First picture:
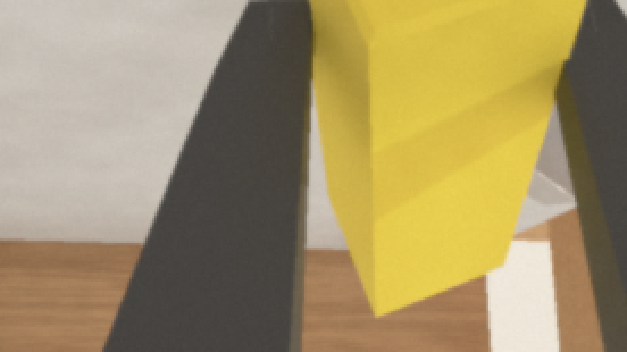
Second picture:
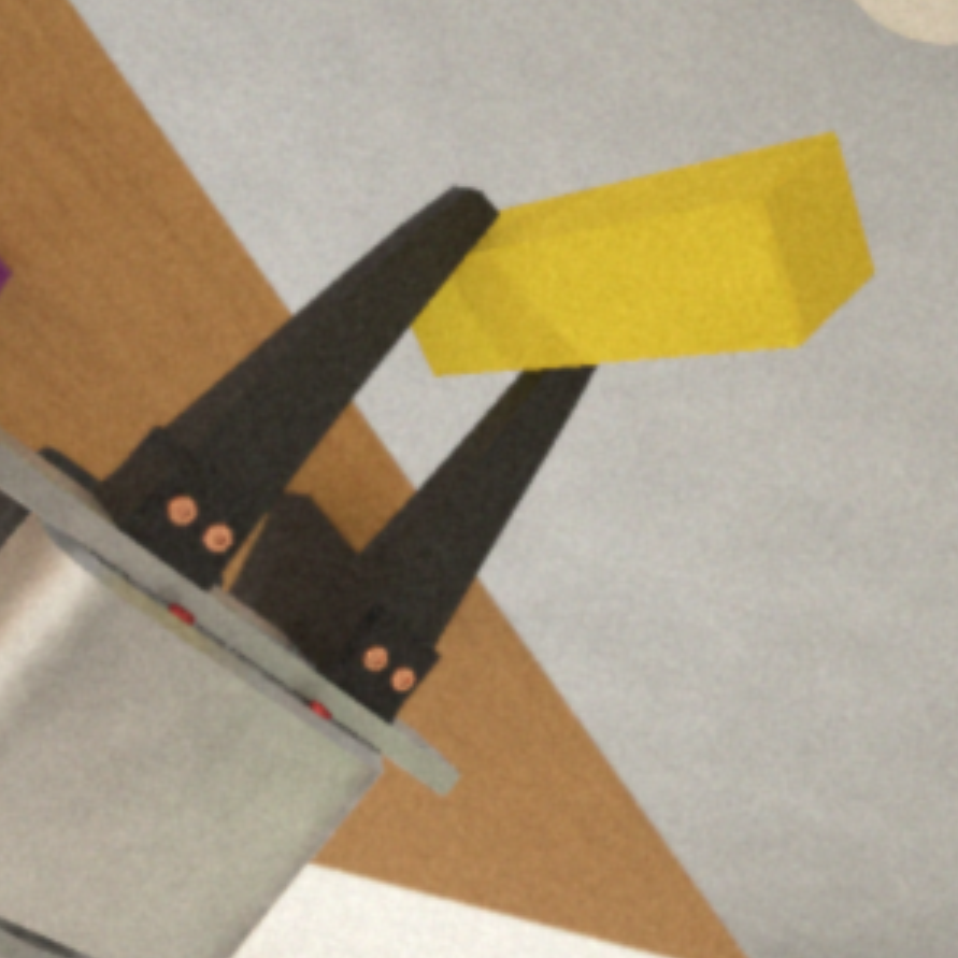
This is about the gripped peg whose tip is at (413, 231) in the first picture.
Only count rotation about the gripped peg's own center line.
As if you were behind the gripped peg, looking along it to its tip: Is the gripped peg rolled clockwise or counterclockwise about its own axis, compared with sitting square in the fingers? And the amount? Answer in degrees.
Counterclockwise, 20.5°
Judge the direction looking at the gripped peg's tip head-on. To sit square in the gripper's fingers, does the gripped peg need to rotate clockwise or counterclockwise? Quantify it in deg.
Counterclockwise, 20.5°
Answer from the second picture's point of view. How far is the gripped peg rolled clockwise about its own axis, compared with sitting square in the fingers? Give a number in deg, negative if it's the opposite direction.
20.5
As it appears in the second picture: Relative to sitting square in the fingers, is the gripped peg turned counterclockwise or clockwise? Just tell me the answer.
Clockwise
